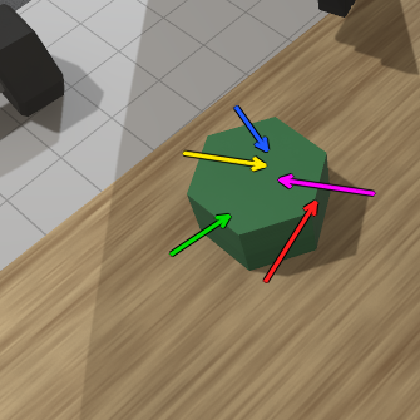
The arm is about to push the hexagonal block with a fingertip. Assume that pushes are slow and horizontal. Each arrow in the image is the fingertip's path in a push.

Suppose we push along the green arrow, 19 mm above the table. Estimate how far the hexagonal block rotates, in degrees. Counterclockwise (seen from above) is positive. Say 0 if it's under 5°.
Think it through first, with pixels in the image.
The push goes from [171, 253] to [228, 216].
In the image, it goes mostly right.
The center of mass is at [262, 193].
The push's line passes through the center of mass.
Pushing right, through the center of mass, slides it with almost no turn.
Answer: 0
